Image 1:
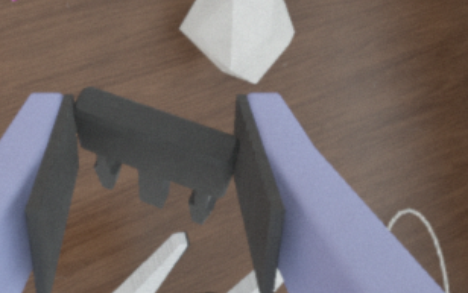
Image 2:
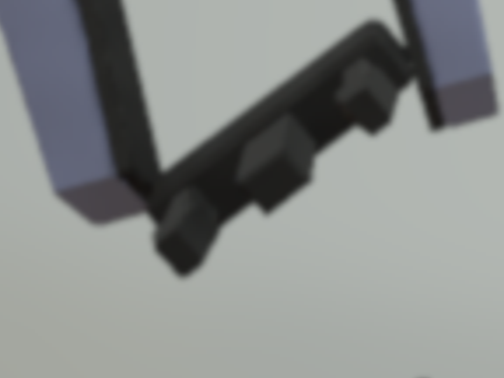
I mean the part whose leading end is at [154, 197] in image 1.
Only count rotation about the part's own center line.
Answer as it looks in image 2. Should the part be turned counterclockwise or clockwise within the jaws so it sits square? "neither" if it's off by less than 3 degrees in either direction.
Clockwise
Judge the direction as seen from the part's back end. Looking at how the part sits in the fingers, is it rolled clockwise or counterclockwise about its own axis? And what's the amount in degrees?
Clockwise, 22 degrees
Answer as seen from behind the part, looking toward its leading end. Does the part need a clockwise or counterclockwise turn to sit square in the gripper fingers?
Counterclockwise
